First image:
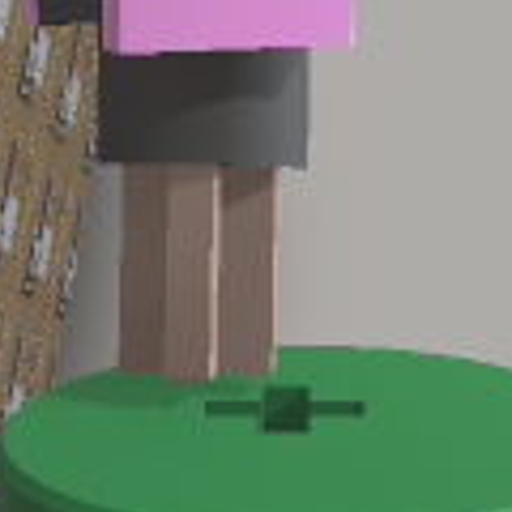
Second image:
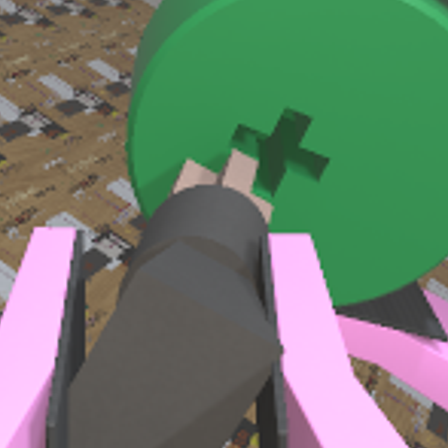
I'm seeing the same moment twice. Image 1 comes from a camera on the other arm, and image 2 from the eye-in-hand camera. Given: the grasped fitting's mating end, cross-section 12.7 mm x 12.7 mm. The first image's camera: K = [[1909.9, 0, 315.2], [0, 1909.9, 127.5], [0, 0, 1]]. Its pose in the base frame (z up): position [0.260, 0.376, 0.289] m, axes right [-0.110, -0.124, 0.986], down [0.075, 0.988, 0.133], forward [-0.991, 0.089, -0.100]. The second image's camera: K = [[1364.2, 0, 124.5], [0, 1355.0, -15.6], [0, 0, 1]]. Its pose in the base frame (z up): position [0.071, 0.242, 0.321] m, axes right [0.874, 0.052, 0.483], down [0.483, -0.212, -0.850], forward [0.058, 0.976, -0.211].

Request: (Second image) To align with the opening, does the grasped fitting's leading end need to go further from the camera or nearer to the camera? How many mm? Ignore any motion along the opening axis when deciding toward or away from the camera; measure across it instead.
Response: 4 mm nearer
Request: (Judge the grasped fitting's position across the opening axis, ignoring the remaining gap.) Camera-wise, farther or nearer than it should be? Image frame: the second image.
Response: Farther
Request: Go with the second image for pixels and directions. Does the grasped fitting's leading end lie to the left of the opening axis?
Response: Yes
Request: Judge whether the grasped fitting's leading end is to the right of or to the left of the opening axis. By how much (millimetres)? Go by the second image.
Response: 8 mm left
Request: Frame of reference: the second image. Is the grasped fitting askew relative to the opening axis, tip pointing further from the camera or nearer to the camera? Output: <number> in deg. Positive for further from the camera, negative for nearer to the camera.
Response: +6
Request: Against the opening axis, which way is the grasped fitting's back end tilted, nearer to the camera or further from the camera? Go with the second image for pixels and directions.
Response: Nearer
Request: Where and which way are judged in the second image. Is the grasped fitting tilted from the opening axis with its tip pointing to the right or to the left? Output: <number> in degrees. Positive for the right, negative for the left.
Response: +8
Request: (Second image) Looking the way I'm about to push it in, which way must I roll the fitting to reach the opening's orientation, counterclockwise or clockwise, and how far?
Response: Counterclockwise, 4°.
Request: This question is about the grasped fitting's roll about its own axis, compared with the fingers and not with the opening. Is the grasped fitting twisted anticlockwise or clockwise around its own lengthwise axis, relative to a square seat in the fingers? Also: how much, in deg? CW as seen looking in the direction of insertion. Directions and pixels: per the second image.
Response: 26° clockwise
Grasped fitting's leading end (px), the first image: (197, 373)
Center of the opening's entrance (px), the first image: (284, 408)
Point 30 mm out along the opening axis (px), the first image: (283, 37)
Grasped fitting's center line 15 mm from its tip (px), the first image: (201, 192)
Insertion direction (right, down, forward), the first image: [0.00, 0.99, 0.15]
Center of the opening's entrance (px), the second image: (278, 153)
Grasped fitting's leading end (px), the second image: (224, 192)
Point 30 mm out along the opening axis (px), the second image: (294, 278)
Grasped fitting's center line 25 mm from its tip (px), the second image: (195, 280)
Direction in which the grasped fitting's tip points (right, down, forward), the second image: [0.20, -0.26, 0.95]
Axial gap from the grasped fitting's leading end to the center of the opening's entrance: 2 mm
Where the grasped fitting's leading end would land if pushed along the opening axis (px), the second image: (223, 186)
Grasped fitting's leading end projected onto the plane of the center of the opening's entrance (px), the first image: (197, 391)
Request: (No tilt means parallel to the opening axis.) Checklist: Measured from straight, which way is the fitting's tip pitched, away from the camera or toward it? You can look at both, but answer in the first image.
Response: The tip is pitched 10° toward the camera.
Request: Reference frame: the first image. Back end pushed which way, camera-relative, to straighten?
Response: Toward the camera.
